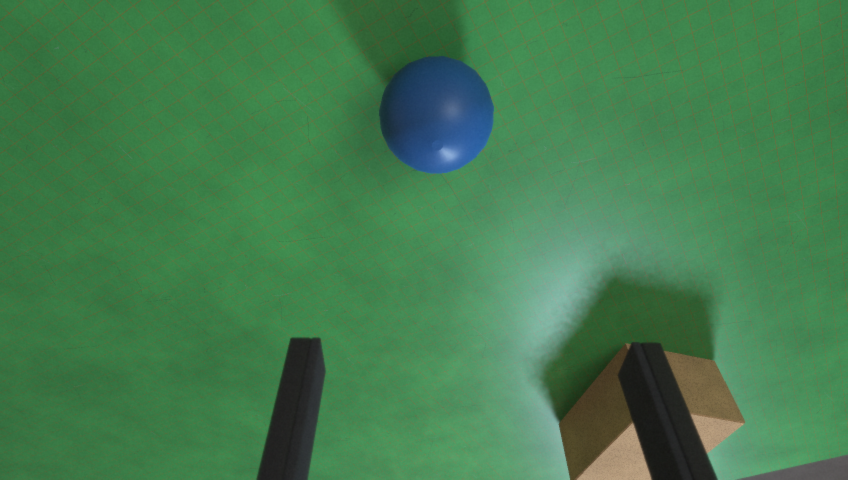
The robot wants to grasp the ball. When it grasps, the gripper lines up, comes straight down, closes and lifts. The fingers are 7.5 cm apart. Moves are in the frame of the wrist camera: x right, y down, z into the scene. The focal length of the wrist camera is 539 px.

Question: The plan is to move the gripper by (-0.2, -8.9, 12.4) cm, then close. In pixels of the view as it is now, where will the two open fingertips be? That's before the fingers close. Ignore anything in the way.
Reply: (367, 112) and (523, 115)

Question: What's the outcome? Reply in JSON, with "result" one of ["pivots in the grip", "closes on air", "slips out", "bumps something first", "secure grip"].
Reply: {"result": "secure grip"}

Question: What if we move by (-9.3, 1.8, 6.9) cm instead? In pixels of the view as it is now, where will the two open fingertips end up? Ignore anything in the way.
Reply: (110, 364) and (310, 367)

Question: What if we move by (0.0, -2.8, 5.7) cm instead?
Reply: (353, 239) and (564, 243)

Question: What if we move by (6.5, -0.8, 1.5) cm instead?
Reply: (570, 313) and (838, 317)

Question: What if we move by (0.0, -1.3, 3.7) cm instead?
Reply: (345, 287) and (581, 290)
